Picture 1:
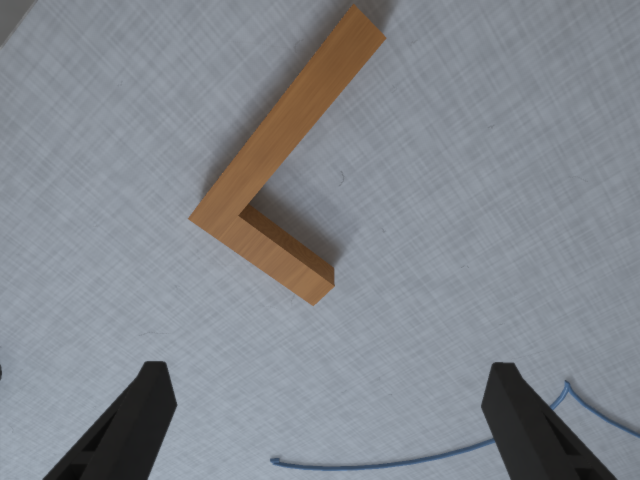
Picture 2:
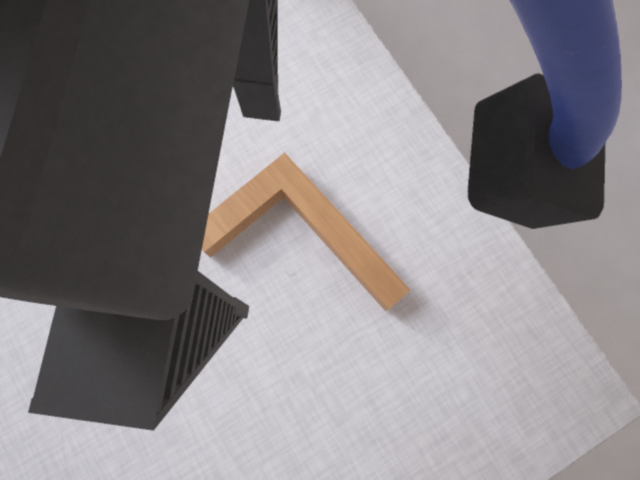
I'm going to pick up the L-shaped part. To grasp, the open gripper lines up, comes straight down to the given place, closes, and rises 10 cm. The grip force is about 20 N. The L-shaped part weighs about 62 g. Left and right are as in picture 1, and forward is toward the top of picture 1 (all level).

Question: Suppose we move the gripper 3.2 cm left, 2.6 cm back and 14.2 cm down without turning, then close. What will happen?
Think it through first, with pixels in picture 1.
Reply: Open fingertips: (205, 240) and (350, 239)
Their height above the table: 0.4 cm
Way in: clear.
The fingers overlap it by 1.9 cm from their tips.
Width at the pads: 5.1 cm
Once gripped, the pads press on it head-on.
Weight: about 62 g
Center of mass: (279, 179), 4.5 cm horizontally from the middle of where it's gripped
The pads can hold that.
Answer: It's held firmly, and lifts cleanly.
